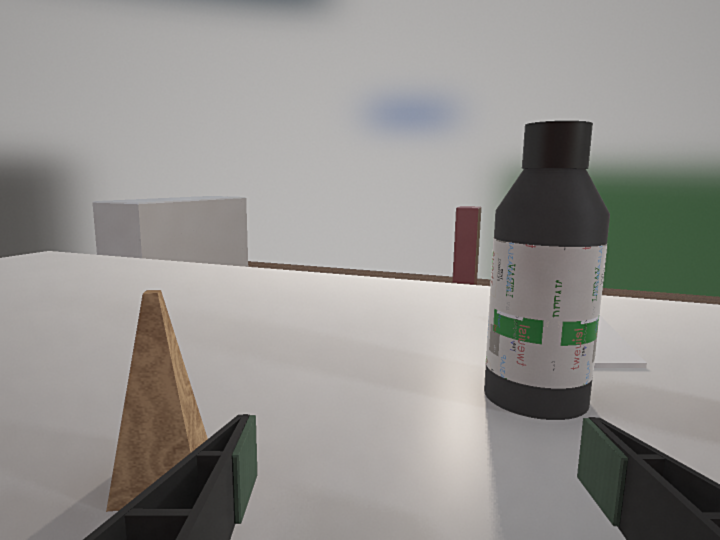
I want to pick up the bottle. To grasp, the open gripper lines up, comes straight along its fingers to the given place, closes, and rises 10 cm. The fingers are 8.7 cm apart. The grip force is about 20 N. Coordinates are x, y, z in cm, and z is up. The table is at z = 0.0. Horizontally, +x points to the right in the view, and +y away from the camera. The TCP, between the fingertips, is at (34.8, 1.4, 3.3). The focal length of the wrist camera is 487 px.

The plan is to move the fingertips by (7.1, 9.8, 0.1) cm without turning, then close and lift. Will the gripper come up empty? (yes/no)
no

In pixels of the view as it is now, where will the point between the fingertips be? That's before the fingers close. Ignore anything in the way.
(545, 333)

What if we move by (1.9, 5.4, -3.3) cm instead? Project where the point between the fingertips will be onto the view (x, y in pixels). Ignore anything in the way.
(446, 448)

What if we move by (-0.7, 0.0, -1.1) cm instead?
(390, 481)

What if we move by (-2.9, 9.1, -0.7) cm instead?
(330, 352)

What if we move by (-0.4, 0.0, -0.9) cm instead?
(401, 476)

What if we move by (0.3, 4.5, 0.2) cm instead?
(411, 373)

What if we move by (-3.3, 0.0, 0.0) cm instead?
(295, 444)

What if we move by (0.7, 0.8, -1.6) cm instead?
(437, 482)

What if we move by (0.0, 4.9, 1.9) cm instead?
(404, 325)
